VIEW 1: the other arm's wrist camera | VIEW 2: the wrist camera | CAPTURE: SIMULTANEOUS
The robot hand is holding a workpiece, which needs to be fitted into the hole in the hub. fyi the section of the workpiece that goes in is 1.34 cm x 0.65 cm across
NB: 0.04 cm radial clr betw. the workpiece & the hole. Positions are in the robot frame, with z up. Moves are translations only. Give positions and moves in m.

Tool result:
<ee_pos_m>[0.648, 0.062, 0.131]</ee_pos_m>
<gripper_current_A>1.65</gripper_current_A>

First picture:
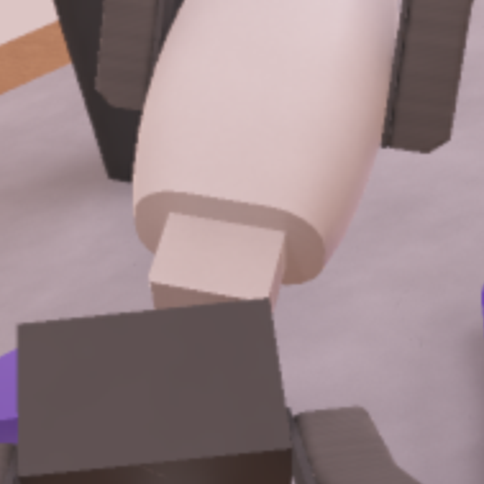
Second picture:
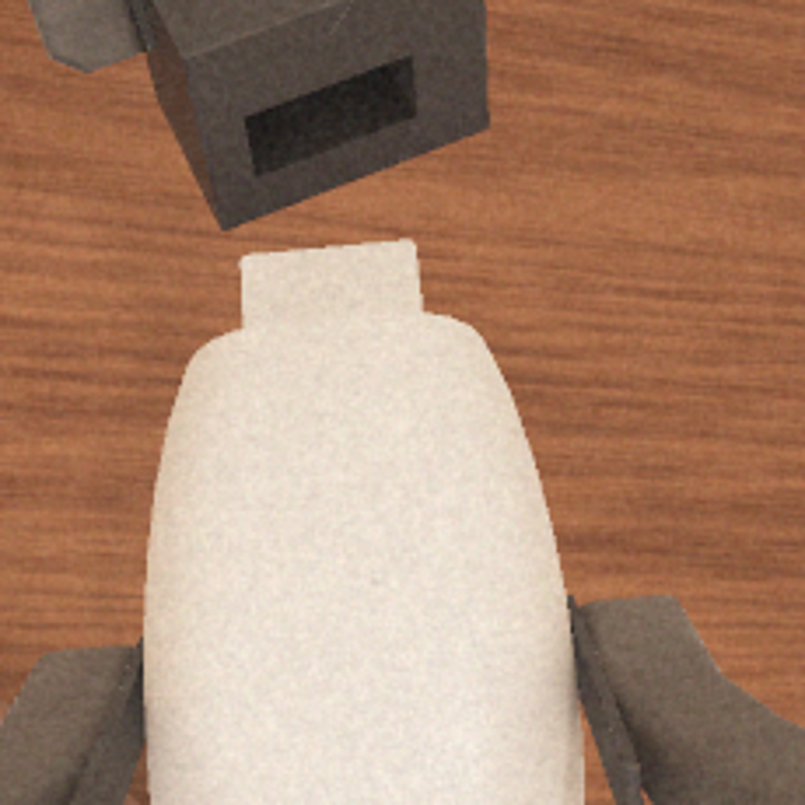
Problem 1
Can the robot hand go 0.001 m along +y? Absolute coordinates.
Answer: [0.648, 0.063, 0.131]
